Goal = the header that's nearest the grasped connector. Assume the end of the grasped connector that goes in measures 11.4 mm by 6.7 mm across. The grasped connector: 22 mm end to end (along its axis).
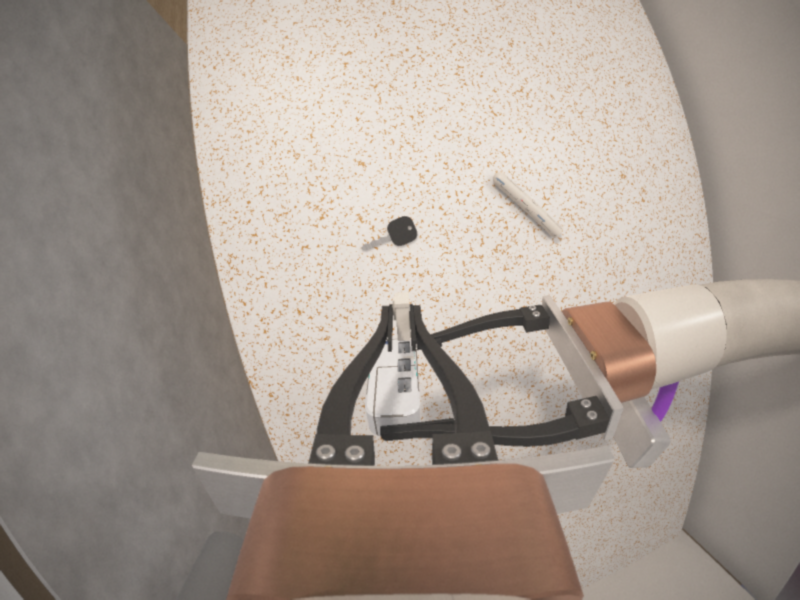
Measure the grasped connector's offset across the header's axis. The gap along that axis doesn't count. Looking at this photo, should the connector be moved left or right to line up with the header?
It should be moved left.
